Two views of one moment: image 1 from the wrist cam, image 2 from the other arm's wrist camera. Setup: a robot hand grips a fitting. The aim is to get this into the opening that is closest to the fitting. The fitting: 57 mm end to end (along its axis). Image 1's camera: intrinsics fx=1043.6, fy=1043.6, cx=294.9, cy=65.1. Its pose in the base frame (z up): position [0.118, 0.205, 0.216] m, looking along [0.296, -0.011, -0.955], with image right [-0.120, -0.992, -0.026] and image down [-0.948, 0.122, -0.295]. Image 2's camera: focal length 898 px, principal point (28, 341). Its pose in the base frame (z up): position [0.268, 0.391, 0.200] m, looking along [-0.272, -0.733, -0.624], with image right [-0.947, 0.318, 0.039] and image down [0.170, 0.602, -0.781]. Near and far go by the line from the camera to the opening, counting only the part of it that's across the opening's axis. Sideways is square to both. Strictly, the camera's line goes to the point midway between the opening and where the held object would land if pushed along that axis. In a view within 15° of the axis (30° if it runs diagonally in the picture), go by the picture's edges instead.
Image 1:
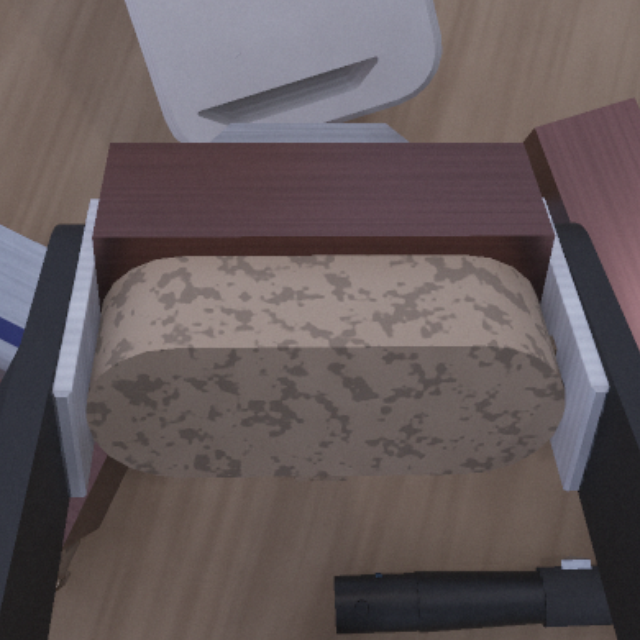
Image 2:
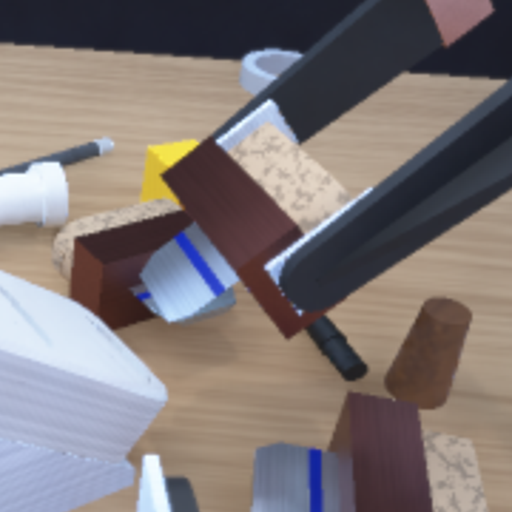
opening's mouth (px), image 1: (291, 96)
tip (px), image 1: (308, 131)
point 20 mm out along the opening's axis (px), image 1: (310, 135)
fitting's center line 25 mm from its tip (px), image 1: (315, 234)
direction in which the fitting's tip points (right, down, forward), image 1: [-0.03, -0.55, 0.83]
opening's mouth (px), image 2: (120, 349)
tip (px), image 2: (156, 301)
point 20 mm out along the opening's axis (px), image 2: (160, 295)
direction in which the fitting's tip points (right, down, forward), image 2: [-0.77, 0.60, 0.22]
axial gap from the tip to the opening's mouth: 18 mm
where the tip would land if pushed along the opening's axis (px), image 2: (120, 349)
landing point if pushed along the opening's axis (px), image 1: (291, 96)
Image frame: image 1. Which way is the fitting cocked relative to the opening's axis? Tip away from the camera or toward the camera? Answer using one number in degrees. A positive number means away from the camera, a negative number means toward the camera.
-12
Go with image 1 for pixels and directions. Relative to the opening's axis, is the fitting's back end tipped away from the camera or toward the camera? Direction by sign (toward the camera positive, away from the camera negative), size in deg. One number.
-12
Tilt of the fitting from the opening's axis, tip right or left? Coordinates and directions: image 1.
right
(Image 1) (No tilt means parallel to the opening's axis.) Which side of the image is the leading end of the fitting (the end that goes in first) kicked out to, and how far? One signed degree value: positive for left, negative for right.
-13°
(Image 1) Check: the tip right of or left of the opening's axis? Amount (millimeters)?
0 mm
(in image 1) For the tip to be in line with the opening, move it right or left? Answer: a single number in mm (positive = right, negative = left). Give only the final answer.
0
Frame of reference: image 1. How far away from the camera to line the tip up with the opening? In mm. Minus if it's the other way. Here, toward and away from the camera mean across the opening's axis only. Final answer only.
0
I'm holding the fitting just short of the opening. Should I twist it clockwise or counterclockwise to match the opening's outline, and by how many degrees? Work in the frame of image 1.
Counterclockwise, 15 degrees.
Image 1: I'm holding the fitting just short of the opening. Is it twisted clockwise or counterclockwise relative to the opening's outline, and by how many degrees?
Clockwise, 15 degrees.
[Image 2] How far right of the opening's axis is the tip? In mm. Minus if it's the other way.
0
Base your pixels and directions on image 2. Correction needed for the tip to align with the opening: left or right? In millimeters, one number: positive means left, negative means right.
0
